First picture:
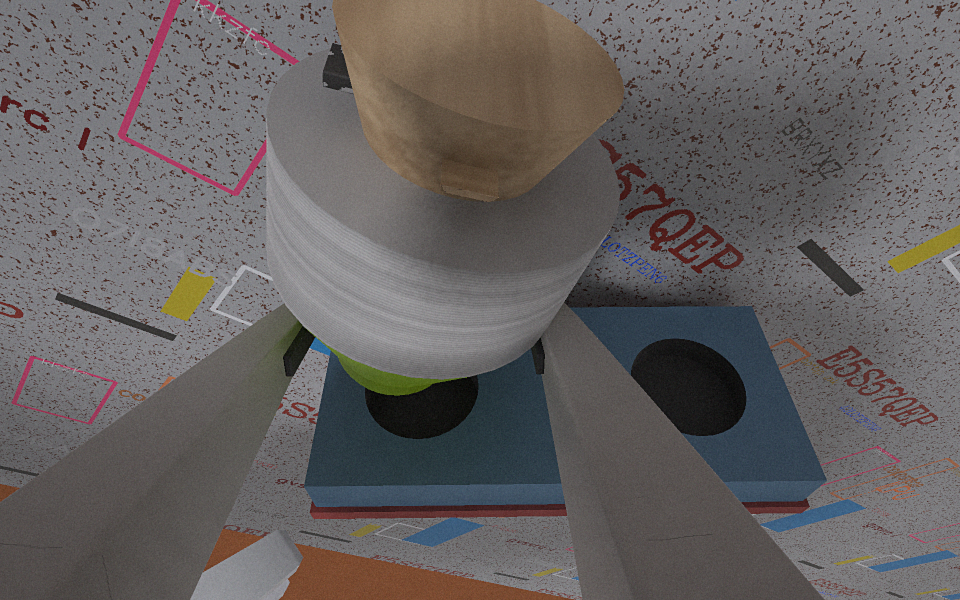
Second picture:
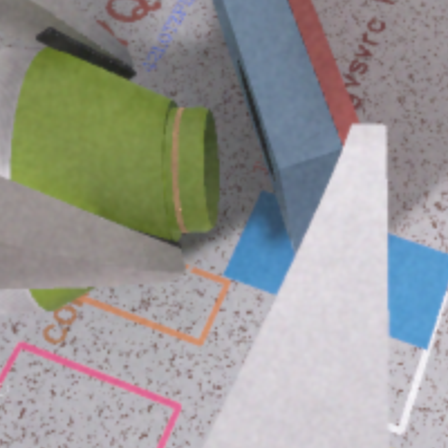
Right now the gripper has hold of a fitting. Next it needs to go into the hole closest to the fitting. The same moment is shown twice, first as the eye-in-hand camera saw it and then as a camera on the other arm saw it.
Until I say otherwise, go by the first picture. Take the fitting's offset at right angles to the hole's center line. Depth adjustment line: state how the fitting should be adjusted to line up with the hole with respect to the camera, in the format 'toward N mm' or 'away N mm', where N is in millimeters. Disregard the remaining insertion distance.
toward 4.8 mm
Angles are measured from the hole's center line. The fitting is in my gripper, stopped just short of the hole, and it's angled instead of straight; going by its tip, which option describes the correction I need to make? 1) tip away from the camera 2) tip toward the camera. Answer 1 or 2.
2
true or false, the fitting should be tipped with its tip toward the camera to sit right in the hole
true
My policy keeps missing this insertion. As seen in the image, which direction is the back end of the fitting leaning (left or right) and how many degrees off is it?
Right, 16 degrees
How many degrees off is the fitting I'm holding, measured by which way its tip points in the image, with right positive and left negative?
-16°
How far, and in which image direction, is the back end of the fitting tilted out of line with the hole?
16° to the right
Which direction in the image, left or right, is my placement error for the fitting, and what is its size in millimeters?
Left, 5.5 mm
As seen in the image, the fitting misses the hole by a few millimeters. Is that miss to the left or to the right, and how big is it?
To the left, 5.5 mm
